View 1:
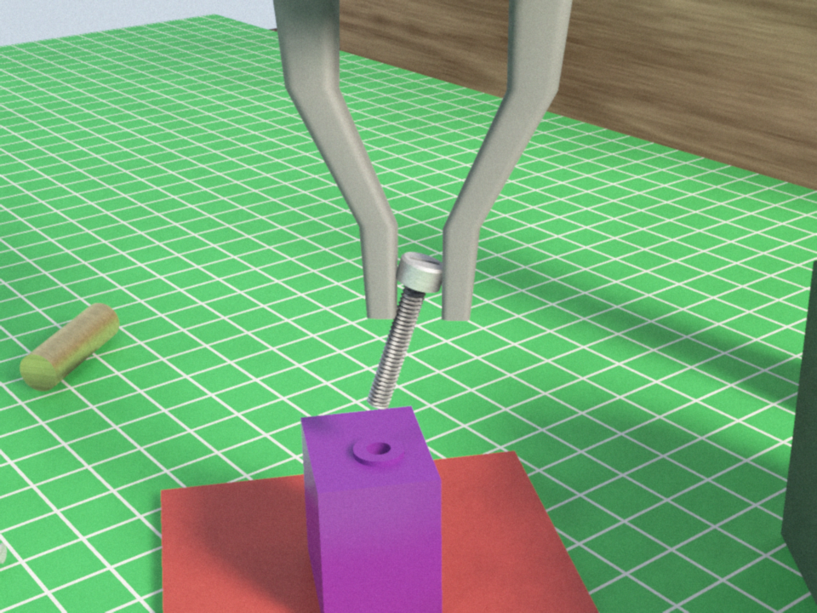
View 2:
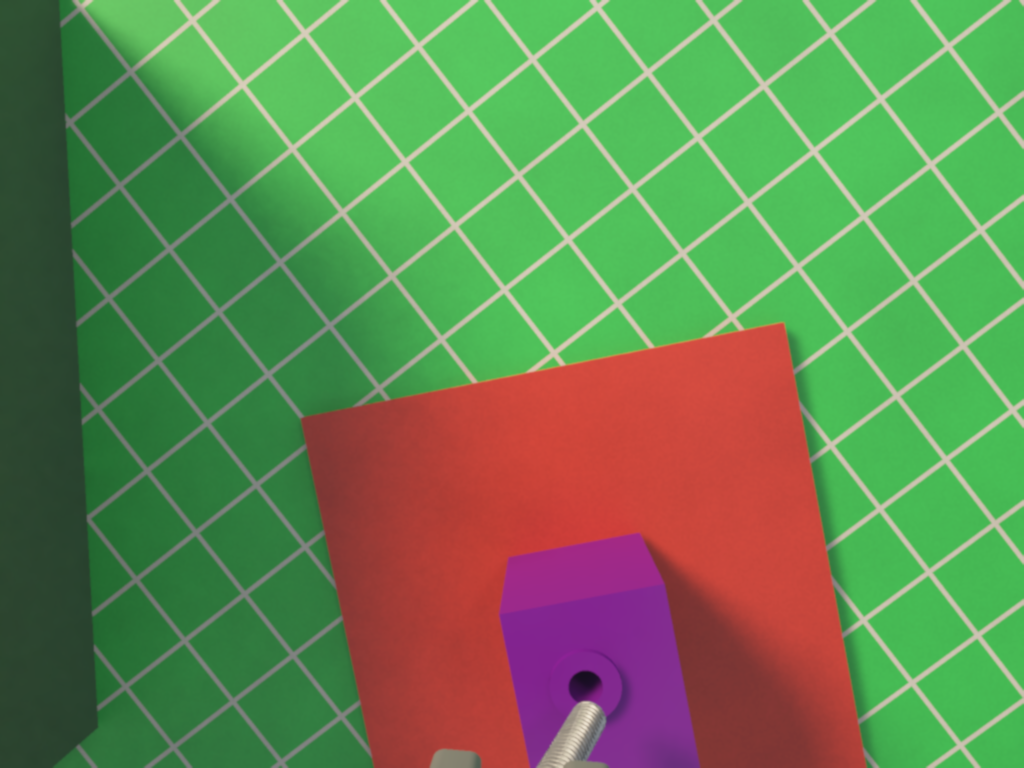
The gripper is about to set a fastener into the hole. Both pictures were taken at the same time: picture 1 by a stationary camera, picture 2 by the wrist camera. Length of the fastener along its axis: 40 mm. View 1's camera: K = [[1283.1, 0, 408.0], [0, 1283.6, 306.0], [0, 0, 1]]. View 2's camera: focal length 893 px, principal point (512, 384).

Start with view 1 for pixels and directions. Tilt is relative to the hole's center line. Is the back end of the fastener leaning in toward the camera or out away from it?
away
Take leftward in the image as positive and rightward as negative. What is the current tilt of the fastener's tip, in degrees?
18°
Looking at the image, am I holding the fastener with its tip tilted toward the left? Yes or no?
Yes
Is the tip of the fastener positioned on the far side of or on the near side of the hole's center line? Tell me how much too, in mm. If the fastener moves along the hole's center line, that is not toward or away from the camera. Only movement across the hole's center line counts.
0.0 mm
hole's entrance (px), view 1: (378, 448)
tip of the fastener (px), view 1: (377, 403)
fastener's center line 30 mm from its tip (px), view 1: (412, 297)
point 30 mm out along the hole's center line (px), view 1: (375, 342)
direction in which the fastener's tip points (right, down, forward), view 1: [-0.30, 0.89, 0.34]
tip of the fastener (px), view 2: (589, 717)
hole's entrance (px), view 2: (585, 687)
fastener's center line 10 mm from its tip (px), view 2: (572, 746)
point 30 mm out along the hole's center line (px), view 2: (595, 766)
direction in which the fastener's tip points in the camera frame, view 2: [0.35, -0.10, 0.93]
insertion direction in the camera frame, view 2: [0.04, -0.05, 1.00]
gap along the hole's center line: 12.8 mm
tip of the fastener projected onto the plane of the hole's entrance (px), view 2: (585, 687)
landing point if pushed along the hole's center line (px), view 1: (378, 448)
